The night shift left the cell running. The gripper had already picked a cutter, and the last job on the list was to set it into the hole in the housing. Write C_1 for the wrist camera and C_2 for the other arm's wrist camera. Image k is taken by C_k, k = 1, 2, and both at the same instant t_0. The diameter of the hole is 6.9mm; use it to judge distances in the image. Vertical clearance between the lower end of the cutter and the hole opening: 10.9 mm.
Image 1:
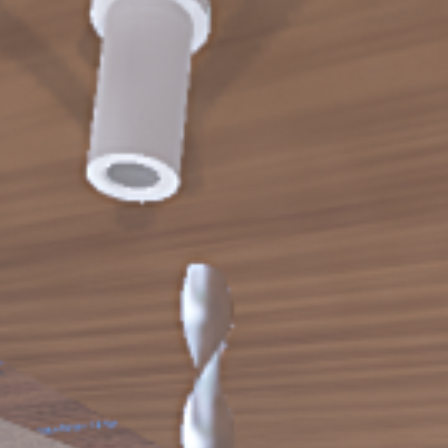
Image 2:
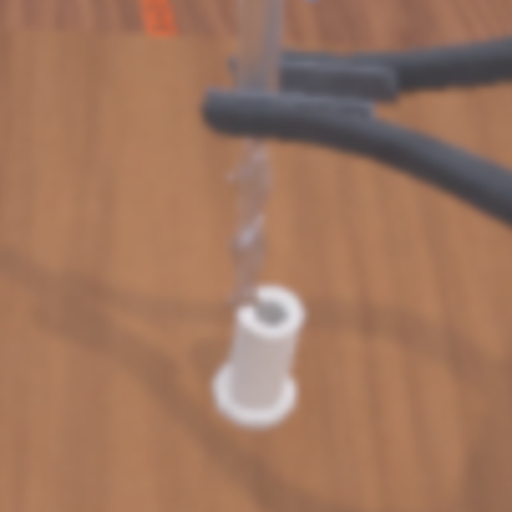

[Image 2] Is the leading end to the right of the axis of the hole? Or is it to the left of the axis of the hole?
left

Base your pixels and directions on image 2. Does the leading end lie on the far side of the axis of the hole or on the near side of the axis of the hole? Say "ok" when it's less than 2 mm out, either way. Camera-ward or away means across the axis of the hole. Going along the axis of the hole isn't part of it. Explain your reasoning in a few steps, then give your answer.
Image 2: leading end at [242, 303], hole at [270, 311]
Image 1: leading end at [207, 272], hole at [132, 178]
Let g be the gap along the axis, d the offset away from image 2's camera, and s the offset to the right in image 2
s ≈ -5.4 mm
In image 2 it looks 0.4 mm out along the axis: 0.68 g + 0.74 d + 0.01 s = 0.4
In image 1 it looks 10.8 mm across the axis (right is positive): -0.92 d - 0.4 s = 10.8
Solving: g = 10.9 mm, d = -9.4 mm
Answer: near side

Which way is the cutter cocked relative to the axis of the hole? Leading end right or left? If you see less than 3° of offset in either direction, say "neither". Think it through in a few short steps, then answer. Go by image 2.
Leading end at [242, 303]
50 mm back along its center line: [256, 100]
If it were straight, that would be at [280, 87]
The difference has a component of 21.0 px left
At about 6.44 px/mm, that's 21.0 / 6.44 = 3.3 mm
Its rear end leans asin(3.3 / 50) = 4° that way, so its leading end points right
Answer: right

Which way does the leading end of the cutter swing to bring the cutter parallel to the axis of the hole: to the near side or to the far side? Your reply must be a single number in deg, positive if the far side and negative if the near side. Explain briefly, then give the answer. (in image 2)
Leading end at [242, 303]
50 mm back along its center line: [256, 100]
If it were straight, that would be at [280, 87]
The difference has a component of 15.9 px to the near side
At about 4.13 px/mm, that's 15.9 / 4.13 = 3.8 mm
Its rear end leans asin(3.8 / 50) = 4° that way, so its leading end points to the far side
Answer: -4
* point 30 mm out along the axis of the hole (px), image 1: [107, 402]
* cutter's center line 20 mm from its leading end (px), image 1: [209, 424]
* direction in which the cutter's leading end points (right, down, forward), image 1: [-0.01, -0.98, 0.20]
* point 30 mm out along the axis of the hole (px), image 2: [293, 196]
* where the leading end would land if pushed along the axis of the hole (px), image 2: [235, 342]
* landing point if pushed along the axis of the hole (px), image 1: [214, 195]
